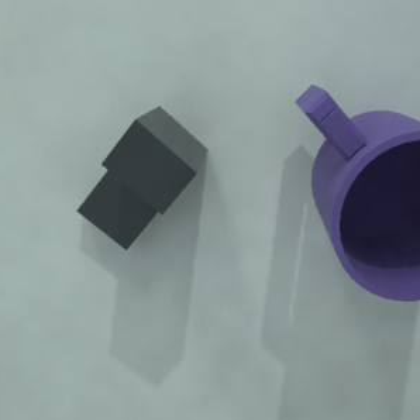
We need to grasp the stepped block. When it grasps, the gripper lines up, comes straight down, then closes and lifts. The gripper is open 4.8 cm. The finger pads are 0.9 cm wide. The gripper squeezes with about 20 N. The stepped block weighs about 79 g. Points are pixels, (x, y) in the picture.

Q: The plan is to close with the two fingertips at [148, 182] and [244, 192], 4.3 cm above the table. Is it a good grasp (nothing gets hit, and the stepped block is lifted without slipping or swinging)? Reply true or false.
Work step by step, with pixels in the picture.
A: Way in: a finger hits the stepped block at [137, 186].
Answer: false
